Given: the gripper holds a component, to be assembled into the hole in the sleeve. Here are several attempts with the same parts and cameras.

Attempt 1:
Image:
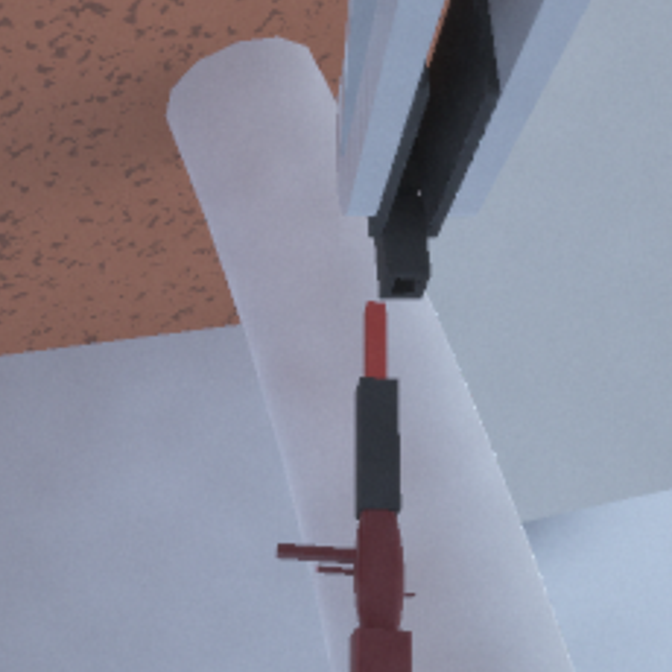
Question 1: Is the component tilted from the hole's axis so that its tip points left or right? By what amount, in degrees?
Right, 4°
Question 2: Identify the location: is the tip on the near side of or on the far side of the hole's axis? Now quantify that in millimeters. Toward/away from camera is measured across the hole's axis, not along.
Near side, 2 mm
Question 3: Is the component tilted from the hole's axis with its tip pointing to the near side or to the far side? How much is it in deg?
Near side, 2°
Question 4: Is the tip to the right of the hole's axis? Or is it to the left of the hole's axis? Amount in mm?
Left, 4 mm

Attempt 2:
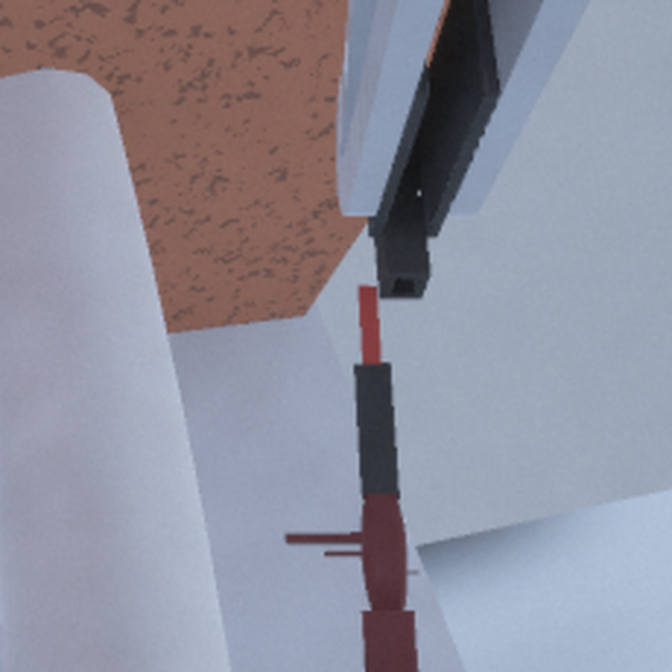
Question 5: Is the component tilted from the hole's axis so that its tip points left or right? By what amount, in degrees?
Right, 1°
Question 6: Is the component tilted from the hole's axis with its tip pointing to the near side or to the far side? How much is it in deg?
Near side, 9°
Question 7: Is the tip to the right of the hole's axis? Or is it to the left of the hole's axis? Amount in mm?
Left, 5 mm

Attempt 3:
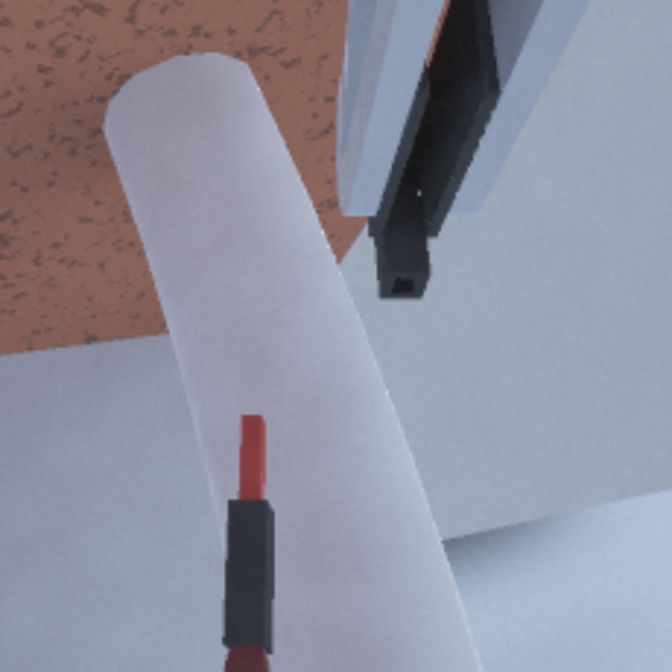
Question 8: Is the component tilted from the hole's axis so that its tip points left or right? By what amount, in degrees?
Right, 3°
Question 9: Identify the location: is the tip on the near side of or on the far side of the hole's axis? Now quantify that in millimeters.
Near side, 3 mm
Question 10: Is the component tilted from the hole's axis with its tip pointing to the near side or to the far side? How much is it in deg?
Near side, 1°
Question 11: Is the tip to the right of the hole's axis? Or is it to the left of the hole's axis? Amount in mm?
Left, 19 mm

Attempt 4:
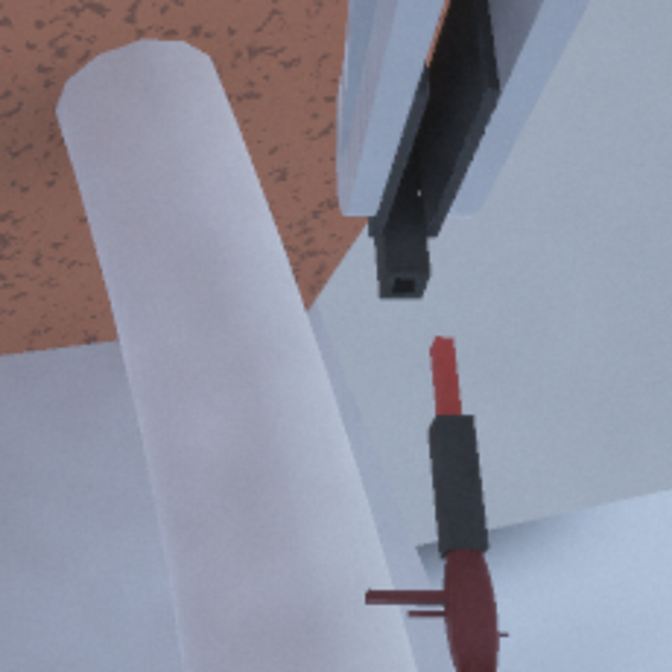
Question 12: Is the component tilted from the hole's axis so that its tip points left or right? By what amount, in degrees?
Right, 1°
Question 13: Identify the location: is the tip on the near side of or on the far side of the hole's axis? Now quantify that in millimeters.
Far side, 1 mm
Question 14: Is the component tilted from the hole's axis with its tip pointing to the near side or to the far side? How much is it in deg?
Near side, 2°
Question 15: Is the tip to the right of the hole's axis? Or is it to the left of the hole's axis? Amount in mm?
Right, 4 mm

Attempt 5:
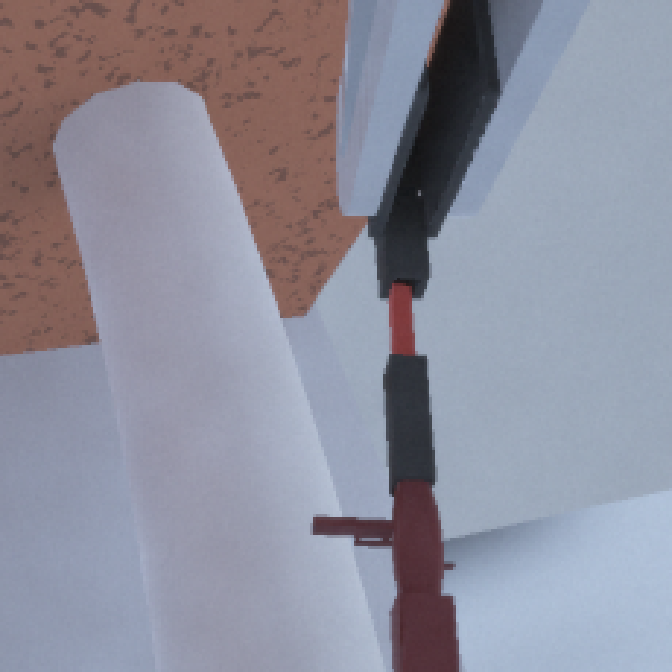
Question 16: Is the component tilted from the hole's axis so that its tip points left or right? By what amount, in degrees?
Right, 1°
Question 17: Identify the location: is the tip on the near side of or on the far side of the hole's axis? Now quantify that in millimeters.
Near side, 2 mm
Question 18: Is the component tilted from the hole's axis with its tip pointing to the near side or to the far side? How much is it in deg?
Far side, 5°
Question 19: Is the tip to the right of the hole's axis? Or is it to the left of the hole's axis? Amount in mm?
Left, 1 mm

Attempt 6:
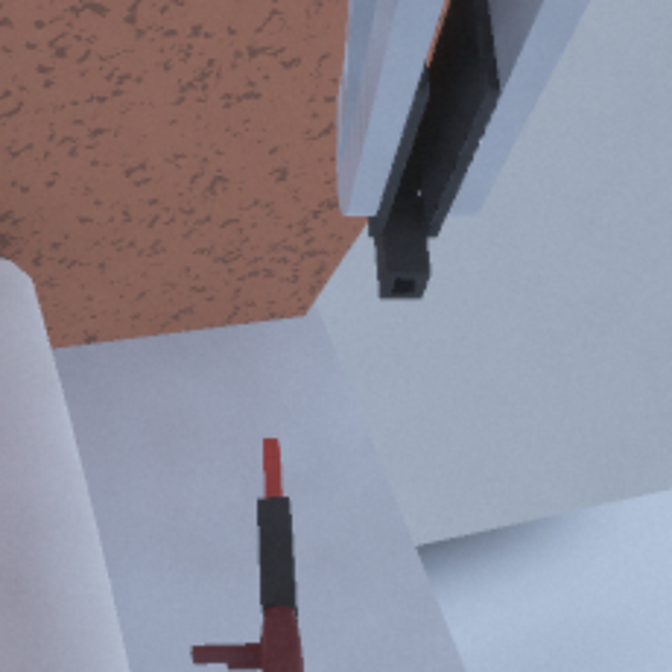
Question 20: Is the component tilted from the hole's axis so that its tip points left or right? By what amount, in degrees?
Left, 2°
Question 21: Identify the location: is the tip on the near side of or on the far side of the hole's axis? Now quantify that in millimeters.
Far side, 28 mm
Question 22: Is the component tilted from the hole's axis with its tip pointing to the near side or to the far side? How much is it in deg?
Far side, 15°
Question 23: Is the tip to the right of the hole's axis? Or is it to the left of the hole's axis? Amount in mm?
Left, 19 mm

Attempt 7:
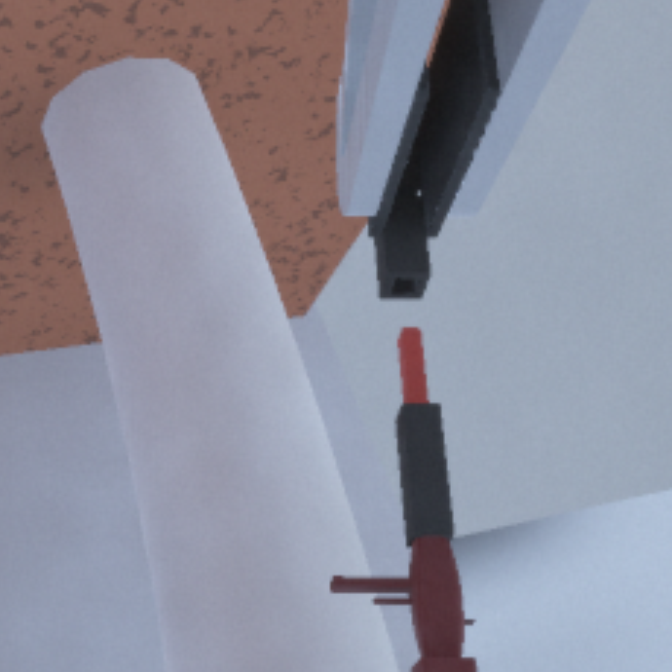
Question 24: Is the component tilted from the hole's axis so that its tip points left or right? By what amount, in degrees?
0°
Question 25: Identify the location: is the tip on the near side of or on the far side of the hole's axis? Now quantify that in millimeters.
0 mm
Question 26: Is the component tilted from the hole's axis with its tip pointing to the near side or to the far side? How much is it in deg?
0°
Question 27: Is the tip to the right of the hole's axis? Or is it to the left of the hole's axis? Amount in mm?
0 mm

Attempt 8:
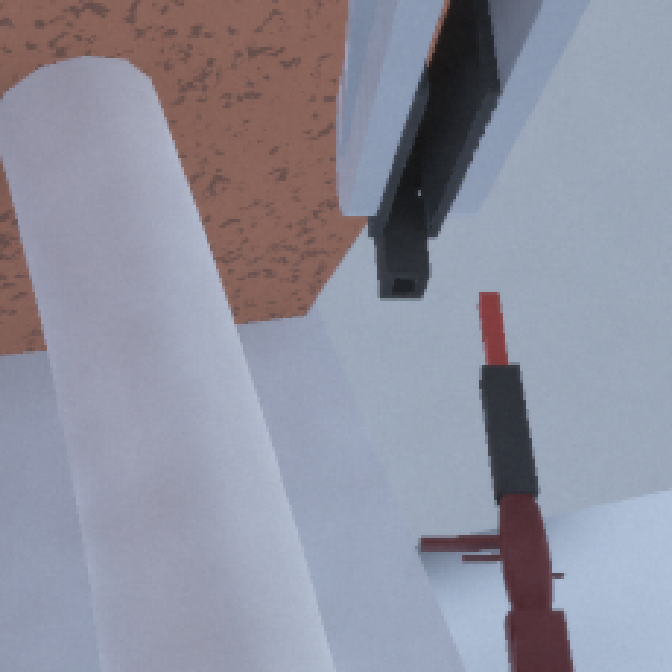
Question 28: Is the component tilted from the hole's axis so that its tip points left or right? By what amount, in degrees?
0°
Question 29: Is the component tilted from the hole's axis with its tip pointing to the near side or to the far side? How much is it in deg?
0°
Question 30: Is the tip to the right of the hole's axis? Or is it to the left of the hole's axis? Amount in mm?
Right, 10 mm
